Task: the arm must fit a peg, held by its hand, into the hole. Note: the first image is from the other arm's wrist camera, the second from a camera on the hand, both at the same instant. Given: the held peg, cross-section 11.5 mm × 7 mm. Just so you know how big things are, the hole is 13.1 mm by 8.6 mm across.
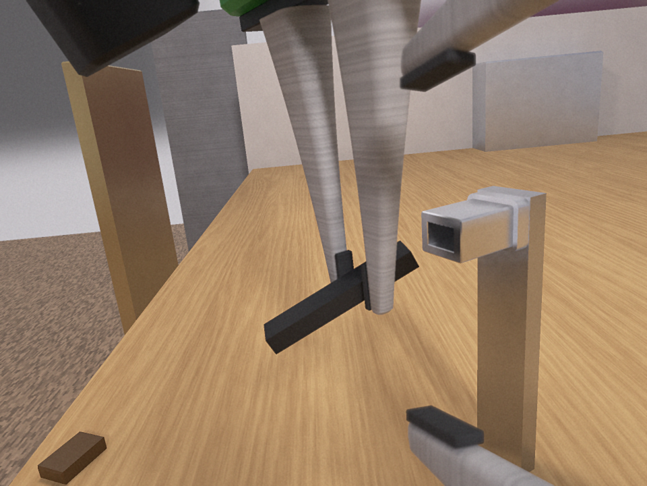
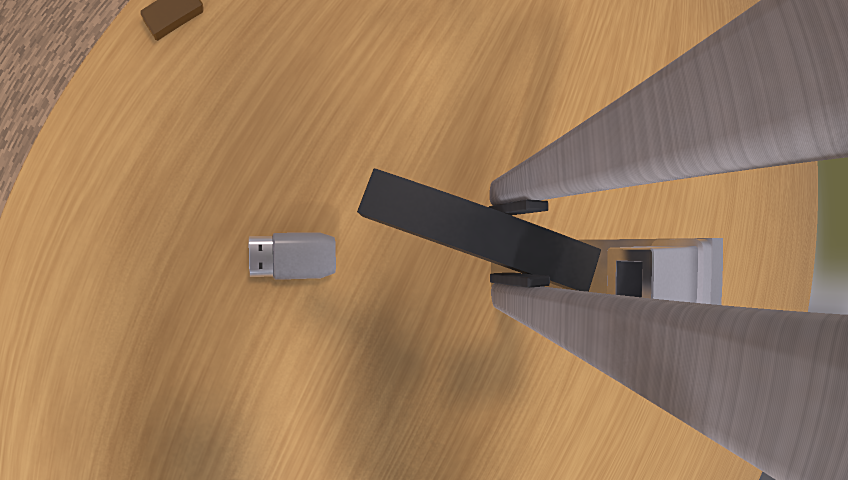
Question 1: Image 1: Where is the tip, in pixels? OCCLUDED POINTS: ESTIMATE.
[409, 253]
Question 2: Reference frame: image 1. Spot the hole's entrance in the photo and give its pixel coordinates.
[440, 236]
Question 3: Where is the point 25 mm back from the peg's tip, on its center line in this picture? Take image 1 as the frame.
[350, 289]
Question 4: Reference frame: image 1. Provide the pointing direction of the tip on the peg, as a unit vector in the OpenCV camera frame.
[0.85, -0.53, -0.03]
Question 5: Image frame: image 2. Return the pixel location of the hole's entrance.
[628, 286]
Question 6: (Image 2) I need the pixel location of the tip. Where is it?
[589, 271]
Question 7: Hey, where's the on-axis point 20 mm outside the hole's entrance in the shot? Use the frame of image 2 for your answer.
[577, 293]
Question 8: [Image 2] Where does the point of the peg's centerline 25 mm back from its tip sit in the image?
[499, 238]
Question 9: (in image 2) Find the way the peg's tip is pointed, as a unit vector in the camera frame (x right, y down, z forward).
[0.94, 0.33, -0.05]
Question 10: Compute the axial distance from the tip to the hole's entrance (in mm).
10.6 mm
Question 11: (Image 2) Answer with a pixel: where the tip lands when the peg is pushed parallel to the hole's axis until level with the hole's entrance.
[615, 269]
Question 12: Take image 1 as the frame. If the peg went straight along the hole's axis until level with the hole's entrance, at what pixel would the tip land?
[432, 246]
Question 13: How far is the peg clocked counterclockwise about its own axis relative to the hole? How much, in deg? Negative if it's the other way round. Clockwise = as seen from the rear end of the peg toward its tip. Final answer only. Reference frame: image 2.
0.7
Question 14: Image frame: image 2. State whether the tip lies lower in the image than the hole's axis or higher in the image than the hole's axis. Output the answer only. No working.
Higher
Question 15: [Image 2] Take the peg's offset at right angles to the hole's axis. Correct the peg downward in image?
Yes
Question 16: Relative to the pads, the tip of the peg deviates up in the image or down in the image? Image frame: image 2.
Down
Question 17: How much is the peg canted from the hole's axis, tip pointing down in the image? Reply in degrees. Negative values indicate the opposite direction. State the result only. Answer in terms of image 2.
24.0
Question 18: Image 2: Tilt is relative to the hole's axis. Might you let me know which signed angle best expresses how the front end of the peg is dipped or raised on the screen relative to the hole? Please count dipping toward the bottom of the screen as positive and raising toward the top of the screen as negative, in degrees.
+24.0°
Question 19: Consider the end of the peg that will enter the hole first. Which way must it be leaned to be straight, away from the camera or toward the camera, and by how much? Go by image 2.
Away from the camera, 24.3°
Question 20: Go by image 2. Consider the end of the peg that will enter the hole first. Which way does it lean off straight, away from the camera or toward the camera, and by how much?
Toward the camera, 24.3°
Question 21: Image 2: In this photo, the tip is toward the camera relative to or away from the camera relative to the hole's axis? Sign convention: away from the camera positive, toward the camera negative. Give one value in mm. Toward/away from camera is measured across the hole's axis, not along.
3.9
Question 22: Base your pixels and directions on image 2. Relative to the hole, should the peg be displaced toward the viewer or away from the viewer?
Toward the viewer
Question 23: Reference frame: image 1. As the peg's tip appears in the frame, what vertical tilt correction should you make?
Tip tilted down
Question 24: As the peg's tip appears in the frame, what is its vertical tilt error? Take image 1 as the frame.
Tip tilted up
